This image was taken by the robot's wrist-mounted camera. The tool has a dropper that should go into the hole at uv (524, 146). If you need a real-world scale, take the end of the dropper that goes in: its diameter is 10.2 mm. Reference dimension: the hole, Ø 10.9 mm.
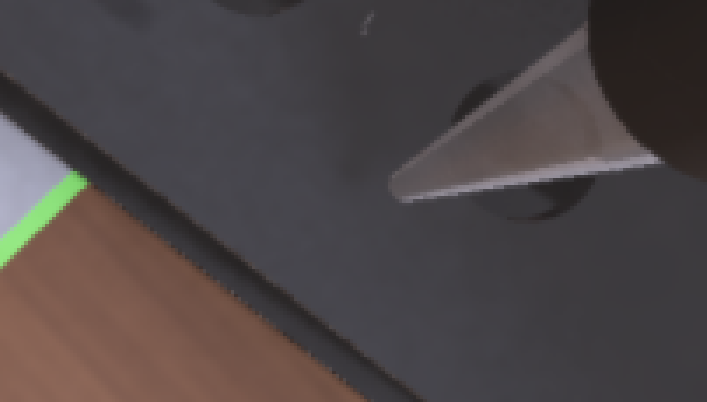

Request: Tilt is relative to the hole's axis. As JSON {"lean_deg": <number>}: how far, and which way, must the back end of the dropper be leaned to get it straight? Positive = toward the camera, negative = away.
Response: {"lean_deg": 5}

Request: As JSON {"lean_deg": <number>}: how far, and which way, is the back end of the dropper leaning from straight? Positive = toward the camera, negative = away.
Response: {"lean_deg": -5}

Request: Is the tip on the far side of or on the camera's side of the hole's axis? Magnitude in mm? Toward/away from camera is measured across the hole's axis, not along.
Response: 11.3 mm to the camera's side

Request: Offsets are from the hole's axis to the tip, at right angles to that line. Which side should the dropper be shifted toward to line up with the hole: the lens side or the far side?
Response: the far side

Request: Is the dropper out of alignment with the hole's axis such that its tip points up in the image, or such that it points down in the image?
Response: Down

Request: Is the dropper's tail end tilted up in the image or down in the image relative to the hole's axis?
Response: Up

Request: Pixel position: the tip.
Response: (403, 186)

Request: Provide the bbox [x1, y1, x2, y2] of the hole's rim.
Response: [448, 71, 601, 222]

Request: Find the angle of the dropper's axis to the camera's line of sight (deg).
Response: 26

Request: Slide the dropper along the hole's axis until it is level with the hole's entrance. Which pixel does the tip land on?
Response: (360, 177)

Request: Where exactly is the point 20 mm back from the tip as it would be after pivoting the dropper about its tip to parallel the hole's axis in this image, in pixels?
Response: (507, 206)
